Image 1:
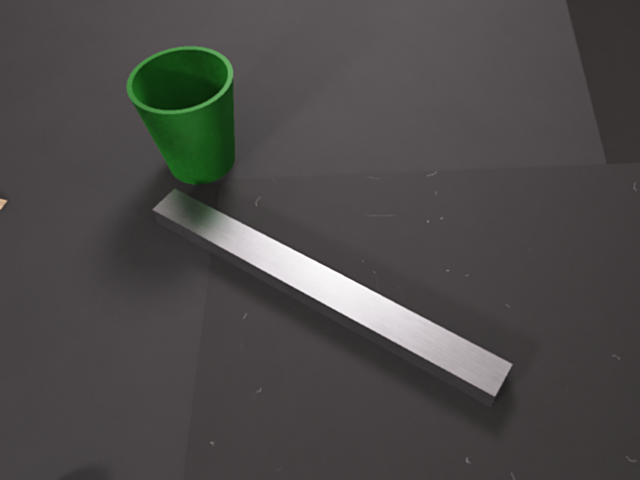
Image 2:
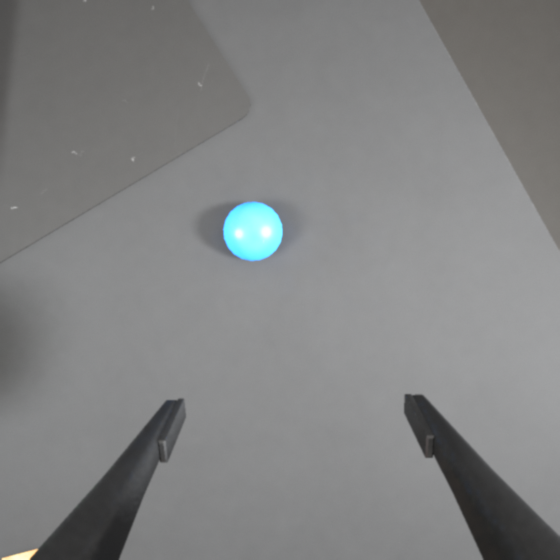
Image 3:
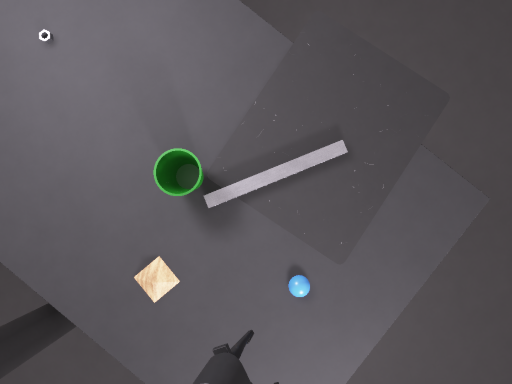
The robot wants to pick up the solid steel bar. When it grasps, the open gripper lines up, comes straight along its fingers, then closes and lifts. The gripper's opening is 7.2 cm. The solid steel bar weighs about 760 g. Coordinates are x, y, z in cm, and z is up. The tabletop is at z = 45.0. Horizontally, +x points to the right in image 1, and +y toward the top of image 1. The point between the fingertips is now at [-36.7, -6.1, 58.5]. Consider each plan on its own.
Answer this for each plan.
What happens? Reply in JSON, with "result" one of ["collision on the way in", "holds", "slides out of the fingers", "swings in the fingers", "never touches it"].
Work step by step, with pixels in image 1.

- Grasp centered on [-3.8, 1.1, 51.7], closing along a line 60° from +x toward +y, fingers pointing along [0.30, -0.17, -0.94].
Open fingertips: [461, 352] and [509, 252]
Their height above the table: 6.7 cm
Way in: clear.
Between the pads: nothing. They close 5.4 cm short of it.
Answer: {"result": "never touches it"}

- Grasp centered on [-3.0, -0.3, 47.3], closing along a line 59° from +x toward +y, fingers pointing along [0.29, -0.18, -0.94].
Open fingertips: [467, 412] and [516, 315]
Their height above the table: 2.3 cm
Way in: clear.
Between the pads: nothing. They close 0.7 cm short of it.
Answer: {"result": "never touches it"}
